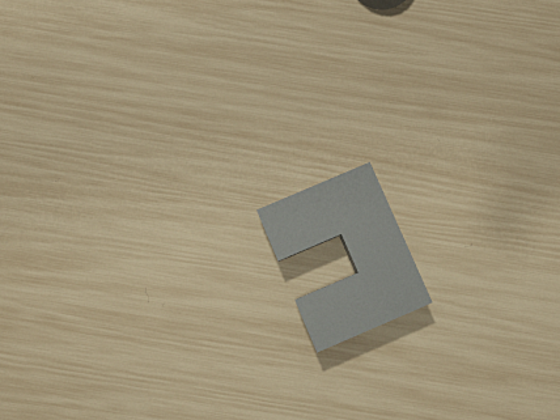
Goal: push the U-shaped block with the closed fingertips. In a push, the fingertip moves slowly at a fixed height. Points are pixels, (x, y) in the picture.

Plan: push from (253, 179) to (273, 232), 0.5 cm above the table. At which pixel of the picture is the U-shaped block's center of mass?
(347, 254)

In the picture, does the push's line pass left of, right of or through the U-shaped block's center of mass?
Left of it

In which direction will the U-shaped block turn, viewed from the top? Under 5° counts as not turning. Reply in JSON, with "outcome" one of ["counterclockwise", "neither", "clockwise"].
{"outcome": "counterclockwise"}
